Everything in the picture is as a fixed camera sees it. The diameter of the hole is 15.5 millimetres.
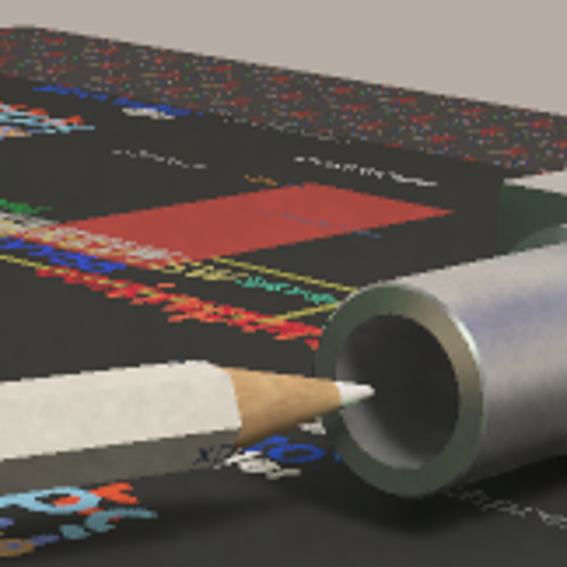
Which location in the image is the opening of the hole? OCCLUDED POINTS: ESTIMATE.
(396, 391)
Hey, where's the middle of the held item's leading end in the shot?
(369, 391)
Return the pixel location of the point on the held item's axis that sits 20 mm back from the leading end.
(202, 413)
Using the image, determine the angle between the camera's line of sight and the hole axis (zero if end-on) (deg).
39
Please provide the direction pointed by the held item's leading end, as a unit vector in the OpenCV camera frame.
[0.83, -0.06, 0.56]
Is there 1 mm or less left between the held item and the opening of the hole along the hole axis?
Yes
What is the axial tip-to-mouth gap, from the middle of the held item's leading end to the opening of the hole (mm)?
0.3
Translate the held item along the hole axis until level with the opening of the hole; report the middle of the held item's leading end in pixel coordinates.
(371, 391)
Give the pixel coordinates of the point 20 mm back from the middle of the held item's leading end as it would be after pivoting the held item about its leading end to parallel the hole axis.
(240, 425)
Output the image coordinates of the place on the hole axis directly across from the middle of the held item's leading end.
(394, 391)
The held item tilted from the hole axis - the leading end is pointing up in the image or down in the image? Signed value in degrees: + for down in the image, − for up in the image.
6
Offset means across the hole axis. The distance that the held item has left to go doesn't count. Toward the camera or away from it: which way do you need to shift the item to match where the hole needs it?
Toward
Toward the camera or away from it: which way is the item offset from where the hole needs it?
Away
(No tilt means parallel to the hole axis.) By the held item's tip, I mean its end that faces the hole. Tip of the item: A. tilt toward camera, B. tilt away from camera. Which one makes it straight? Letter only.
B
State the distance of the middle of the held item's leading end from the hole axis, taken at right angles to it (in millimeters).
3.1
